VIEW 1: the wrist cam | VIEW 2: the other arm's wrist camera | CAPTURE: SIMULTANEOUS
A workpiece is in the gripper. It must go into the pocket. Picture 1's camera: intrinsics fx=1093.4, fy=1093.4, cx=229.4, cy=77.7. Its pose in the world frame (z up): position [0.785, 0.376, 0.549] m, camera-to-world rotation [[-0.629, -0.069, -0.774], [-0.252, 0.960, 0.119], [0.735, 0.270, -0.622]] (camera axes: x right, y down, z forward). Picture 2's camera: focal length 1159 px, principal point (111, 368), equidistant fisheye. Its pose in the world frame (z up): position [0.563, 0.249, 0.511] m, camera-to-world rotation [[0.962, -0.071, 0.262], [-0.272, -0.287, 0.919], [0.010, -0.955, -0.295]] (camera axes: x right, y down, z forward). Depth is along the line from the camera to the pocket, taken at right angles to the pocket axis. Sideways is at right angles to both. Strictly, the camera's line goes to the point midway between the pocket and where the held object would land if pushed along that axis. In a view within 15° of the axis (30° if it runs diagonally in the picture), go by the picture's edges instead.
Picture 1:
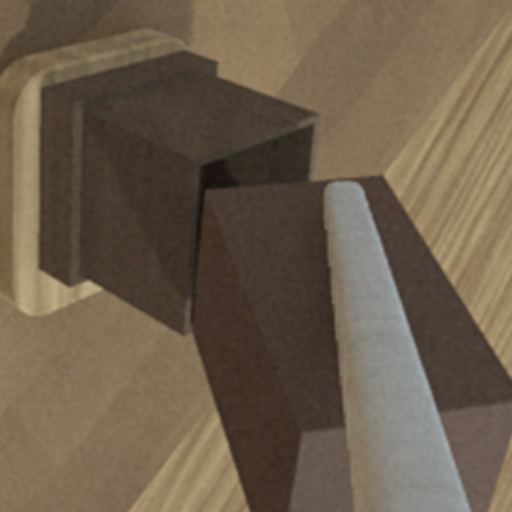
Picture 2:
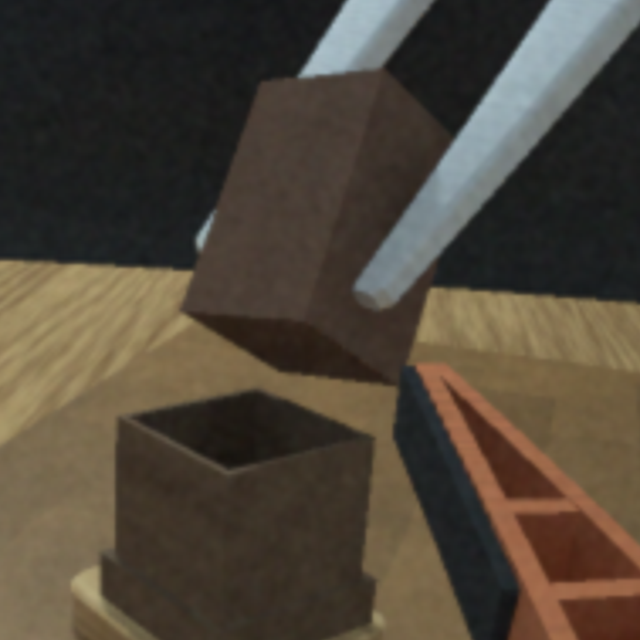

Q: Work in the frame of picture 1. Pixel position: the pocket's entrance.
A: (254, 221)
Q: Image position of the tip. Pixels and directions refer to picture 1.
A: (285, 254)
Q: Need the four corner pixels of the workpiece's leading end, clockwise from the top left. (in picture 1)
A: (205, 189), (382, 174), (355, 311), (191, 331)
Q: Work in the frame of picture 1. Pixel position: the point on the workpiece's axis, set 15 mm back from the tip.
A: (315, 320)
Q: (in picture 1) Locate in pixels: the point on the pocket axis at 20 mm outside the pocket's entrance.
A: (348, 265)
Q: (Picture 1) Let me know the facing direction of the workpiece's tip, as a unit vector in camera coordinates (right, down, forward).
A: [-0.25, -0.51, 0.82]
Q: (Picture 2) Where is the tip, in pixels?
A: (289, 349)
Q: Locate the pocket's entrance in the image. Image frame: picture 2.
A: (244, 426)
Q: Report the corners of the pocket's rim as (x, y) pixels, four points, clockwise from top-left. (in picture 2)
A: (127, 416), (257, 390), (363, 436), (228, 470)
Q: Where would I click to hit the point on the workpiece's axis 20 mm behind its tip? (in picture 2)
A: (324, 244)
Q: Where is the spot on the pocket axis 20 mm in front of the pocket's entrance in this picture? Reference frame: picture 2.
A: (249, 313)
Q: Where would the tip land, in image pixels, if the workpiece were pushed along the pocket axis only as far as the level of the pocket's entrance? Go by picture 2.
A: (285, 421)
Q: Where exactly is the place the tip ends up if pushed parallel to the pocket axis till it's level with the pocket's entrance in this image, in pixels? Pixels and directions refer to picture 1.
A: (224, 224)
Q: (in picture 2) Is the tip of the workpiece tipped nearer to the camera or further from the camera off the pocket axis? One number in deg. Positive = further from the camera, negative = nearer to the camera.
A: -30.0
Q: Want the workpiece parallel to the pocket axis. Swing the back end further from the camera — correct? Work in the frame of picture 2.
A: no
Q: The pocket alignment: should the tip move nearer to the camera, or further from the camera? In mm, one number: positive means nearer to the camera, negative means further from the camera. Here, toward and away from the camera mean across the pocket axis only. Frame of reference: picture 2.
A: 3
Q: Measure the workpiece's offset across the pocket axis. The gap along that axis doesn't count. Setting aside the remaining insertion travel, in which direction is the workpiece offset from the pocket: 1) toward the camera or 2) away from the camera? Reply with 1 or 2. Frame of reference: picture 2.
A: 2
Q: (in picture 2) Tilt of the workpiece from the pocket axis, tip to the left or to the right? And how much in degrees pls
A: 15.4 degrees left
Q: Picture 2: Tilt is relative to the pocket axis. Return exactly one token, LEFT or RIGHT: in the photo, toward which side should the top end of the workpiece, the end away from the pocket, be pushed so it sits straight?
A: LEFT
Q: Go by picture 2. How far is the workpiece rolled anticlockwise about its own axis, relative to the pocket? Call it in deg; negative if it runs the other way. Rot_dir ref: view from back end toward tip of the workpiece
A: 4.9
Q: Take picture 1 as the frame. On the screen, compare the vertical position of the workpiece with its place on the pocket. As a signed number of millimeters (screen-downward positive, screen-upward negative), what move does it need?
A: -3 mm
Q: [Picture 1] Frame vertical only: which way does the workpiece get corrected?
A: Toward the top
